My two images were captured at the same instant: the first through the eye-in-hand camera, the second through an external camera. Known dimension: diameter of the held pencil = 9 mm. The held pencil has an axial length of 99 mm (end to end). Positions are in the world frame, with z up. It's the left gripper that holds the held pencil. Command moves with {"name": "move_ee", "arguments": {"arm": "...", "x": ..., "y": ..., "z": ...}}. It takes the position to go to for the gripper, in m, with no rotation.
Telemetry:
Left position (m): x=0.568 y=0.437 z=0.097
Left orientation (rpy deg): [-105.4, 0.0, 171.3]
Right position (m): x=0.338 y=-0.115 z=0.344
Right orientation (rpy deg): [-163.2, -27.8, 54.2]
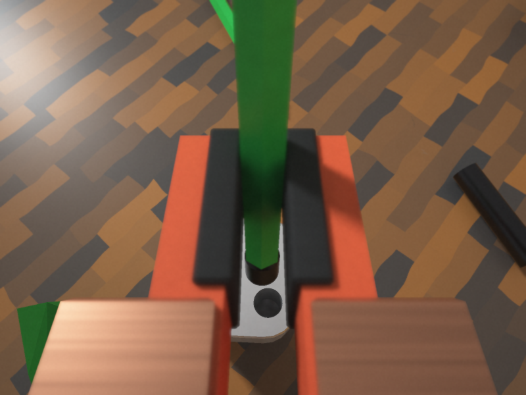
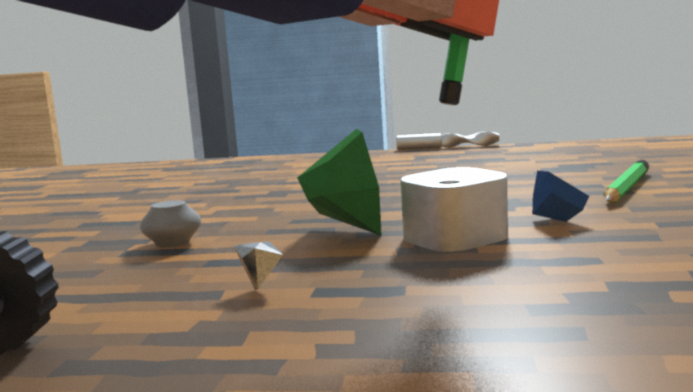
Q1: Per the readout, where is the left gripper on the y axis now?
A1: 0.437 m
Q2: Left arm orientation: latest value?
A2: [-105.4, 0.0, 171.3]
